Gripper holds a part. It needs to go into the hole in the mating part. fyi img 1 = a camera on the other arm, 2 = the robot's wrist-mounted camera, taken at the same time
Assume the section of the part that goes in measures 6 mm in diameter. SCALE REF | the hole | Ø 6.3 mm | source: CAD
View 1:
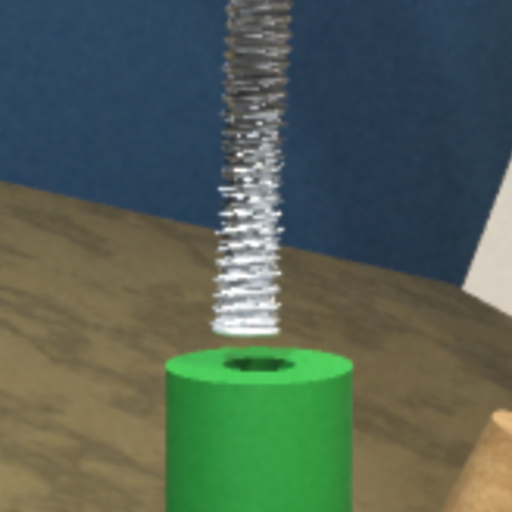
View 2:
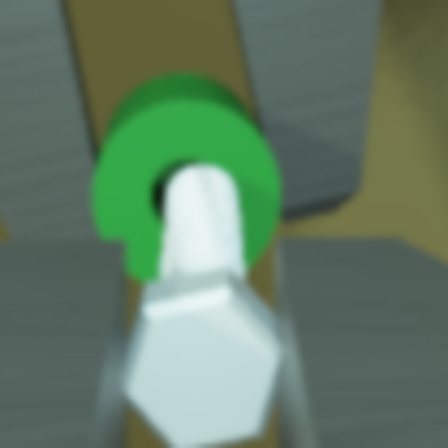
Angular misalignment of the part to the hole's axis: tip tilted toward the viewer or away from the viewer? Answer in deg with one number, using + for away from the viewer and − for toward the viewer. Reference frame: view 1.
-5

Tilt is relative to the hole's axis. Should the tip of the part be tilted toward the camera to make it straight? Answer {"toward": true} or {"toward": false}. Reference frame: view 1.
{"toward": false}

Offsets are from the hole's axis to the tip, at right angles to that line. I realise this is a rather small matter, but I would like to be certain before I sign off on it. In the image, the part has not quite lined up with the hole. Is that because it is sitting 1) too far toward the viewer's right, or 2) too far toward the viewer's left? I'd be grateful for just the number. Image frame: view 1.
2

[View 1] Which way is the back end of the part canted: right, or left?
It's canted right.
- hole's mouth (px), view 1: [259, 364]
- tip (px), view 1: [245, 333]
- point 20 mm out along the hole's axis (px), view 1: [259, 131]
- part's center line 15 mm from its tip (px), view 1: [252, 159]
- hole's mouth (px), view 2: [186, 195]
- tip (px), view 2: [201, 199]
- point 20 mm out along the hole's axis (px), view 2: [191, 233]
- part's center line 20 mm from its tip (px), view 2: [202, 264]
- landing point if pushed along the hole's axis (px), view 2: [201, 195]
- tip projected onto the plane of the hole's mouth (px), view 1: [245, 363]
